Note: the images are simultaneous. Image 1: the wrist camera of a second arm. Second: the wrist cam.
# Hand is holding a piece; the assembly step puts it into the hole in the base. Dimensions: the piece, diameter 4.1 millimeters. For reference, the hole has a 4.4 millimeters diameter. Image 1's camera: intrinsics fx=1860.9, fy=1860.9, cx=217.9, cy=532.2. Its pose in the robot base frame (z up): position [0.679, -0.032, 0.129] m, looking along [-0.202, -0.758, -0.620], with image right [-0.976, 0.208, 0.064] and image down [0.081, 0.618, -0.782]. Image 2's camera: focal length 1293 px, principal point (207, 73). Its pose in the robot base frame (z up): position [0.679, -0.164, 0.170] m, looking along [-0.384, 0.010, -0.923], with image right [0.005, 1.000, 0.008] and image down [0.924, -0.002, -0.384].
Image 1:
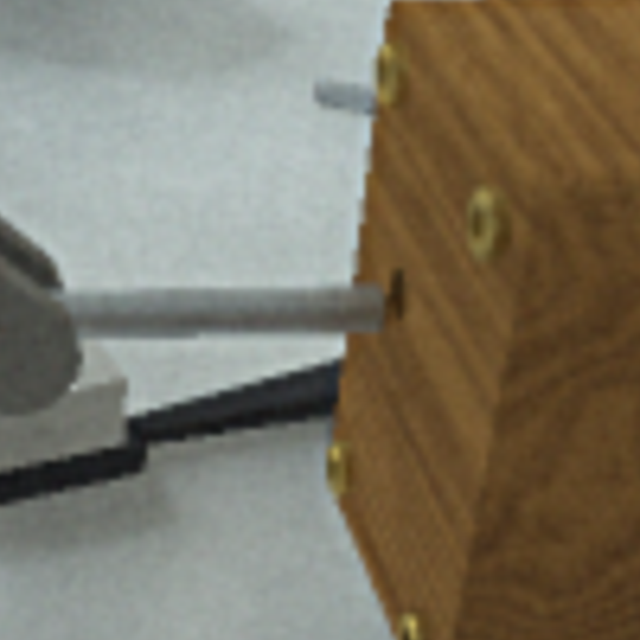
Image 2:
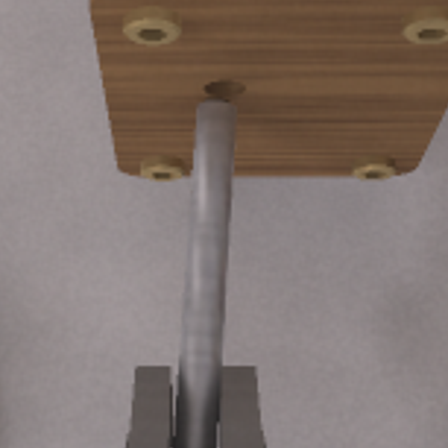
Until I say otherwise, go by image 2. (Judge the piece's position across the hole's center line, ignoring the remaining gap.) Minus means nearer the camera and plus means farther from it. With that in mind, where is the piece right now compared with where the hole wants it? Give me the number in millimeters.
+2 mm
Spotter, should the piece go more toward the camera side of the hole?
Yes
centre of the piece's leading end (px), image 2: (217, 103)
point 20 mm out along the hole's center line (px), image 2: (227, 282)
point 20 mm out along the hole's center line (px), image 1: (167, 307)
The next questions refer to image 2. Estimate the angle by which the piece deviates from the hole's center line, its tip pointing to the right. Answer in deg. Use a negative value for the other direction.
+4
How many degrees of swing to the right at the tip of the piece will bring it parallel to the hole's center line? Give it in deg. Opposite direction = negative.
-4
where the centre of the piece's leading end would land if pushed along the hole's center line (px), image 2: (217, 95)
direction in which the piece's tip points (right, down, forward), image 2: [0.06, -0.92, 0.38]
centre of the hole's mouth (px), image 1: (398, 294)
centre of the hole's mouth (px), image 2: (224, 88)
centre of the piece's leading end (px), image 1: (384, 309)
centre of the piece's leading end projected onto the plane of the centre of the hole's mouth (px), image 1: (393, 308)
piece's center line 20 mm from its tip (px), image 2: (204, 295)
